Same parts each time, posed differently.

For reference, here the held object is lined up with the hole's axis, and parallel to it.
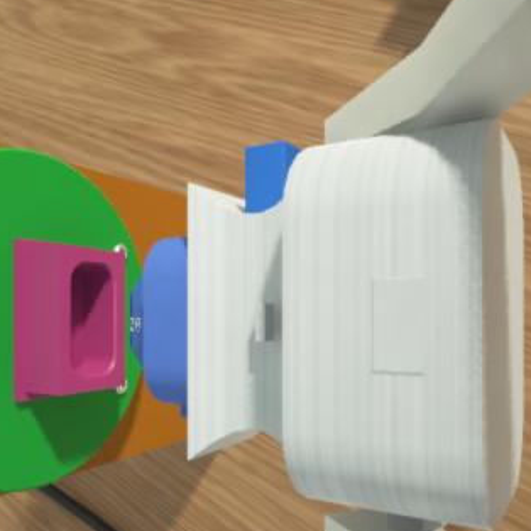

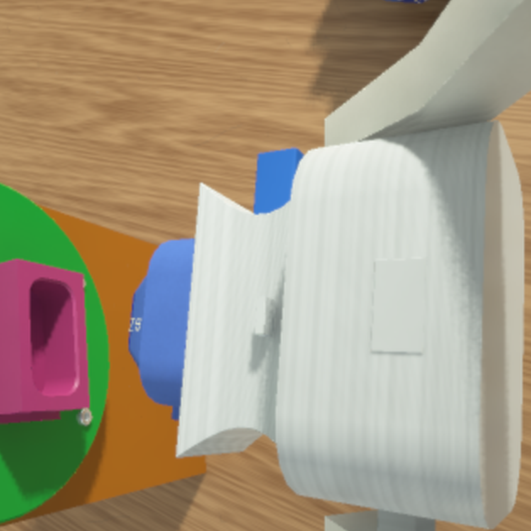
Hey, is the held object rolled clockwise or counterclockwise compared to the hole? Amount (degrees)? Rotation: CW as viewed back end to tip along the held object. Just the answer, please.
Clockwise, 3°
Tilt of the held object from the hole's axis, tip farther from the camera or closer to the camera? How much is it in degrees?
Farther, 5°
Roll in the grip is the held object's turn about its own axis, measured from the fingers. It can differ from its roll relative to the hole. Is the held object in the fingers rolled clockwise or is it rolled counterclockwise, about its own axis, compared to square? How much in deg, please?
Clockwise, 9°
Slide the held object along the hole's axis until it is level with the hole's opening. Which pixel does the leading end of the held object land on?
[71, 335]
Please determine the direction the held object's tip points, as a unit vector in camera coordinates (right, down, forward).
[-0.85, 0.00, 0.53]

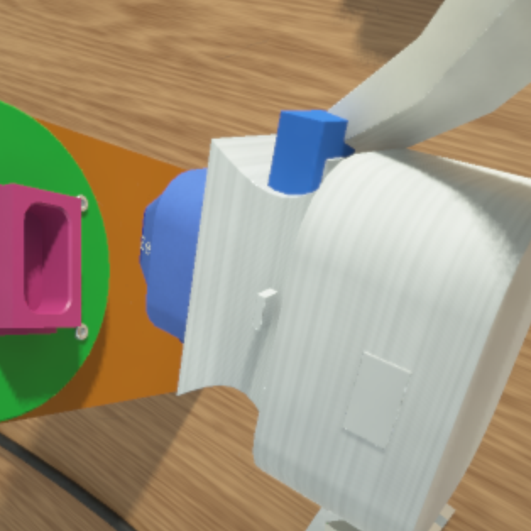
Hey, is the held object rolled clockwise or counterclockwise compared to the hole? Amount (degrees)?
Counterclockwise, 16°
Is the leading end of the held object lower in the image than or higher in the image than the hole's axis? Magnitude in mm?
Higher, 3.7 mm
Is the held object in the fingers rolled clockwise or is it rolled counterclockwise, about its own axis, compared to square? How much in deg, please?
Counterclockwise, 16°
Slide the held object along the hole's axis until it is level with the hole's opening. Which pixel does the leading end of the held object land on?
[55, 243]
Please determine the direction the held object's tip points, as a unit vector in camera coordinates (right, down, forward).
[-0.79, -0.37, 0.50]

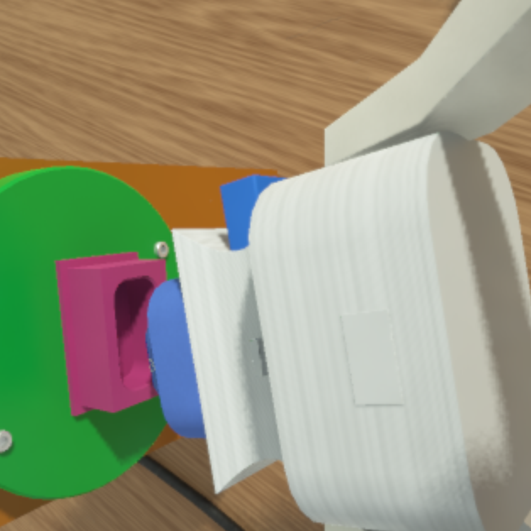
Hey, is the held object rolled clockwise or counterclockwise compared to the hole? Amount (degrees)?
Clockwise, 3°
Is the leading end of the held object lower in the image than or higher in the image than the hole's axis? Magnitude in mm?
Lower, 5.3 mm
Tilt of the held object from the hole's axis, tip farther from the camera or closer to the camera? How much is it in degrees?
Farther, 4°
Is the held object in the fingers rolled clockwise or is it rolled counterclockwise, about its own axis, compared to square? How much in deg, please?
Counterclockwise, 7°
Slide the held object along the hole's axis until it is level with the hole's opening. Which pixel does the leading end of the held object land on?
[136, 355]
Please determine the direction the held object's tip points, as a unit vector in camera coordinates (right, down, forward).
[-0.76, 0.11, 0.63]

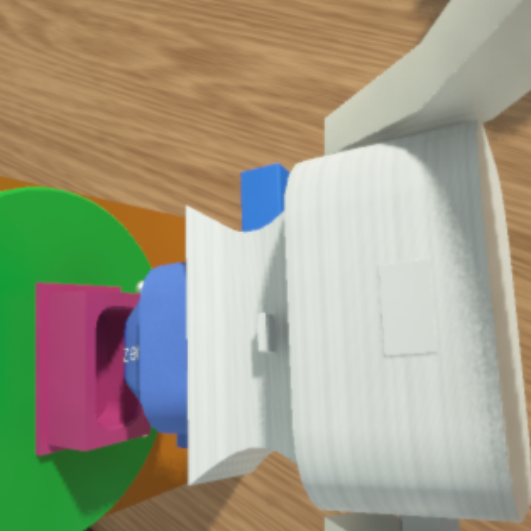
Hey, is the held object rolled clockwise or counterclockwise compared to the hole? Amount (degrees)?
Clockwise, 8°
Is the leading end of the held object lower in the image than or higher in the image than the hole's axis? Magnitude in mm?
Higher, 3.3 mm
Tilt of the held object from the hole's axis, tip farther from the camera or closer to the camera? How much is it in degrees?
Closer, 3°
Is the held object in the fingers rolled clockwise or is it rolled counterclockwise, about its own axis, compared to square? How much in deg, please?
Clockwise, 8°
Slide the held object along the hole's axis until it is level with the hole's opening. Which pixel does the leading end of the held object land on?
[119, 352]
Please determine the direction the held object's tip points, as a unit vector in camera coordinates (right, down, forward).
[-0.87, 0.10, 0.49]

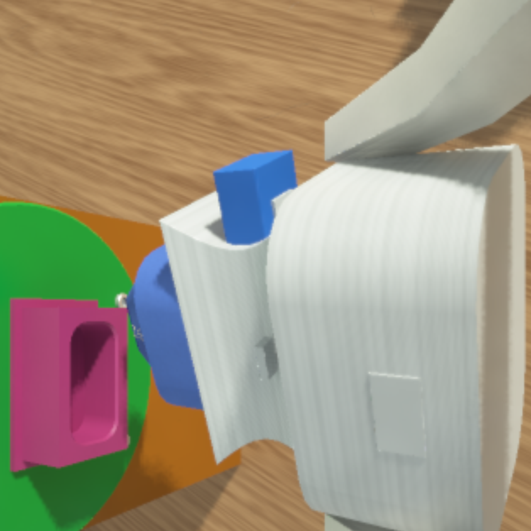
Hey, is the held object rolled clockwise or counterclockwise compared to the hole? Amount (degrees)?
Counterclockwise, 25°
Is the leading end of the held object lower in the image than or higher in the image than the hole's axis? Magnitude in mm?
Higher, 14.5 mm
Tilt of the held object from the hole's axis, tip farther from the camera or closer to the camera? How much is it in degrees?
0°
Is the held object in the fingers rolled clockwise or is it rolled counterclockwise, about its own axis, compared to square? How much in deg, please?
Counterclockwise, 25°
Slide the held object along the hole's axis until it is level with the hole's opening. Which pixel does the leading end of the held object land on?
[113, 319]
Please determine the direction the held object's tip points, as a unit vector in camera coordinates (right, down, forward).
[-0.84, -0.05, 0.54]
